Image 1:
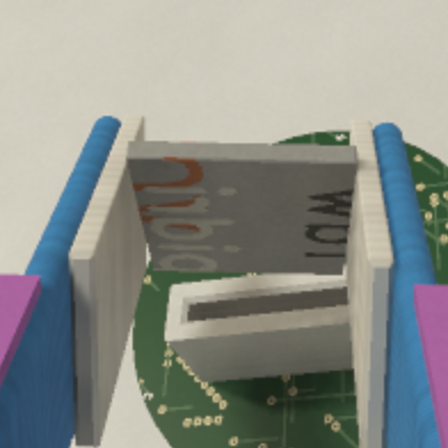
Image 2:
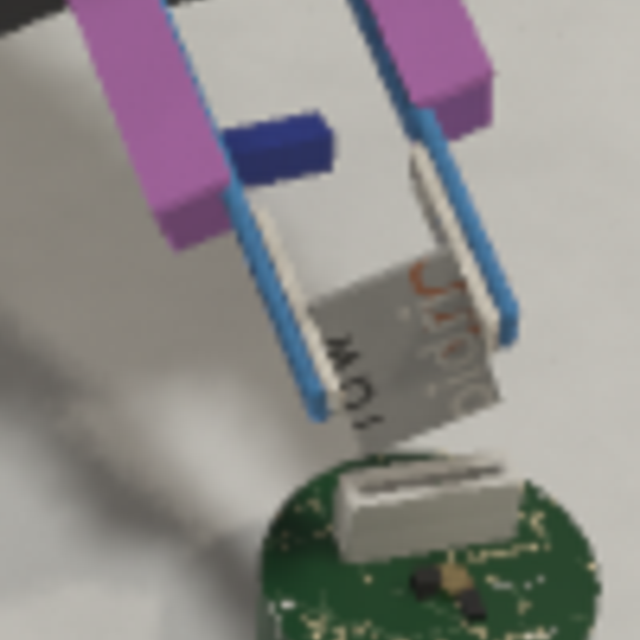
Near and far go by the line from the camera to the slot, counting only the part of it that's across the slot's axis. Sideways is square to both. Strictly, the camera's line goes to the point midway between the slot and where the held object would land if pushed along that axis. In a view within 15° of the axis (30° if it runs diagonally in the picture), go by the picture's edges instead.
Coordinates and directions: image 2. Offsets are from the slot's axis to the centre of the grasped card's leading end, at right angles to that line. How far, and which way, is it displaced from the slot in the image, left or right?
0.8 mm left
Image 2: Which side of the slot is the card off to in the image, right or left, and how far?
Left, 0.8 mm
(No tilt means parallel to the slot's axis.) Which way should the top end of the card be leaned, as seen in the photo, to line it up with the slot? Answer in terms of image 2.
Right
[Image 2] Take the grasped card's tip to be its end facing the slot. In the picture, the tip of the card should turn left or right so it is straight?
left
